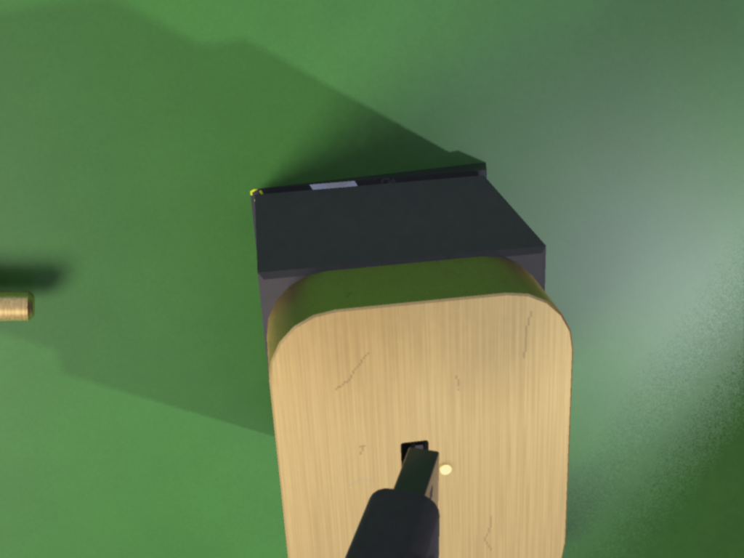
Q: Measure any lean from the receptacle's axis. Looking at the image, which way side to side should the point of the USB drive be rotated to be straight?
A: Left
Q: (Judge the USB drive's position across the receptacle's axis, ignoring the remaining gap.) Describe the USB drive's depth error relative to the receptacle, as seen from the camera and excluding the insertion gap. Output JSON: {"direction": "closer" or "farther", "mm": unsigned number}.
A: {"direction": "closer", "mm": 12.1}
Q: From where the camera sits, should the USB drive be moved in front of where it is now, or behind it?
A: behind
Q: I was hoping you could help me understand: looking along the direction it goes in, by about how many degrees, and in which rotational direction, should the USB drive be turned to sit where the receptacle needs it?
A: 2.1° counterclockwise
